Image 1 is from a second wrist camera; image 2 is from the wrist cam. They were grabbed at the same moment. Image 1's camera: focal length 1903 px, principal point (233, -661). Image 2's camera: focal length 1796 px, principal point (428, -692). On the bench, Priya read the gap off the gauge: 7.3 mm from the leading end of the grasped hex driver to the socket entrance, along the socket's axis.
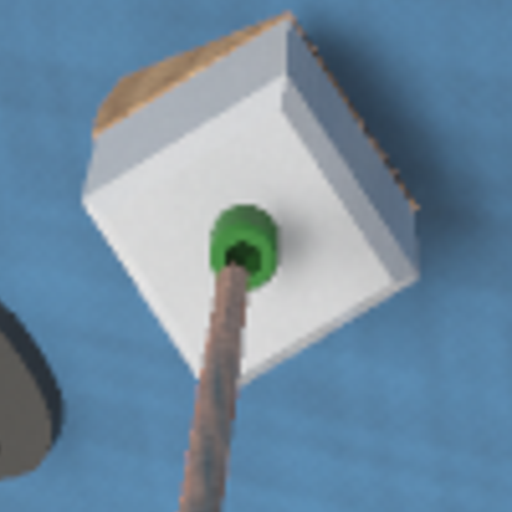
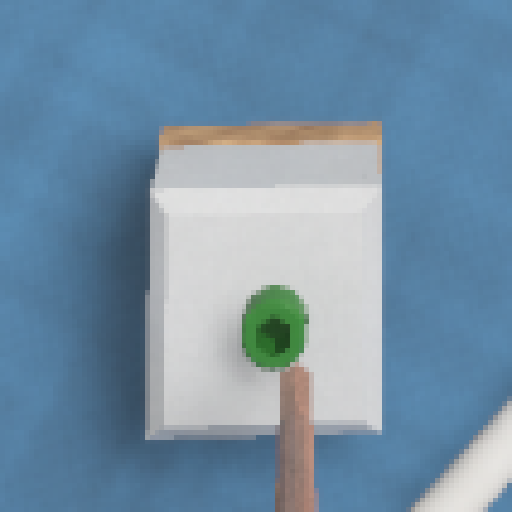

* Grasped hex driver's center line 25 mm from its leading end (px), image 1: (206, 467)
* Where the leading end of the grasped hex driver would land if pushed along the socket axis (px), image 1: (237, 235)
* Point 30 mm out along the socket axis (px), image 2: (261, 505)
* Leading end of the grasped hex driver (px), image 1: (233, 279)
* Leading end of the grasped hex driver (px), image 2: (295, 380)
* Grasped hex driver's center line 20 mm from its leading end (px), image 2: (295, 489)
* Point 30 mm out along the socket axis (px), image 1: (227, 477)
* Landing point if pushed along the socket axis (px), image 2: (297, 344)
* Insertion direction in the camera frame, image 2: [-0.05, 0.14, 0.99]
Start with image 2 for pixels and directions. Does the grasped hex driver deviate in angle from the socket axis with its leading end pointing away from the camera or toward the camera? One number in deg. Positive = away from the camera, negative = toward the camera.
2
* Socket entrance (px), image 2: (273, 336)
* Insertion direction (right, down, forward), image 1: [0.04, -0.05, 1.00]
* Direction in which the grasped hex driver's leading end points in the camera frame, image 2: [-0.07, 0.16, 0.98]
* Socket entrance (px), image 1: (243, 259)
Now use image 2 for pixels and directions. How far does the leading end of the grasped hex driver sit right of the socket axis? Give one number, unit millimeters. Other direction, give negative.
2.2
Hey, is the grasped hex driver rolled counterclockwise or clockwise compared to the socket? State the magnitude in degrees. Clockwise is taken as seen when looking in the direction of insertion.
Can't tell exactly from this view: probably between 8° clockwise and 27° counterclockwise. I'd look again from closer, or from another side.
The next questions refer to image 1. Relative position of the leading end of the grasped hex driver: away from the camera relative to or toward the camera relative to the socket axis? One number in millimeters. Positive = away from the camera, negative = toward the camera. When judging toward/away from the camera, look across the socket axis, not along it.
-2.2
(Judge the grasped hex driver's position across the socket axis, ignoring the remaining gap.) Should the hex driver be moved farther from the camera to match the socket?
Yes
